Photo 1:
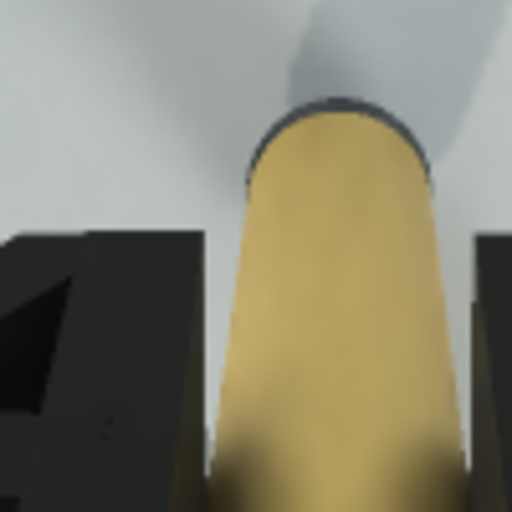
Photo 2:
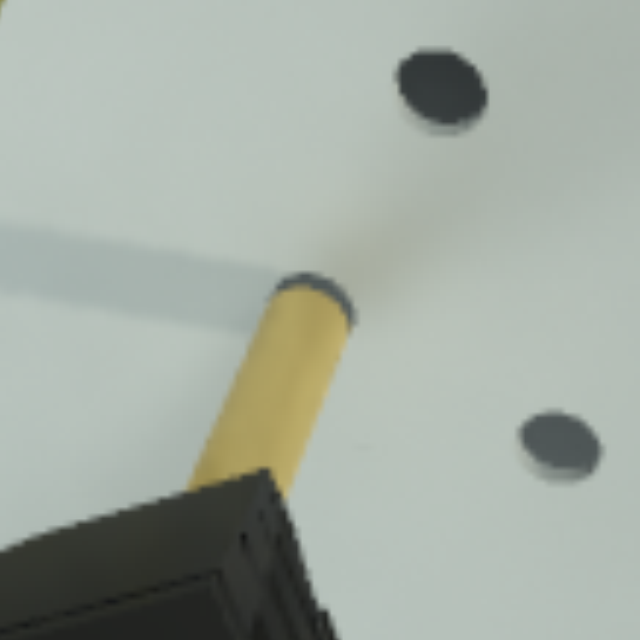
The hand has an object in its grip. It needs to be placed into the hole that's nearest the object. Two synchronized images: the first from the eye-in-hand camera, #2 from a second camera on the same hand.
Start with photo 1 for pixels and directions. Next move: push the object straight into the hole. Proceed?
Yes. It's lined up and straight, so slide it straight in.
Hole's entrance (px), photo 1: x=339, y=191
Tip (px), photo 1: x=339, y=203
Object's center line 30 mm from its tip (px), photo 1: x=338, y=460
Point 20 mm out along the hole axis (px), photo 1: x=339, y=320
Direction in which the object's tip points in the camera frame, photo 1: [0.01, 0.01, 1.00]
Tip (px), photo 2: x=305, y=325
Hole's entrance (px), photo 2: x=311, y=311
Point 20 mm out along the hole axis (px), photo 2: x=242, y=462
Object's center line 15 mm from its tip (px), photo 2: x=259, y=437
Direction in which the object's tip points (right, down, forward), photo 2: [0.34, -0.53, 0.78]
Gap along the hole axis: 2.0 mm
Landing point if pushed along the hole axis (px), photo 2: x=311, y=311
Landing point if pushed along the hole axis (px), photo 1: x=339, y=193
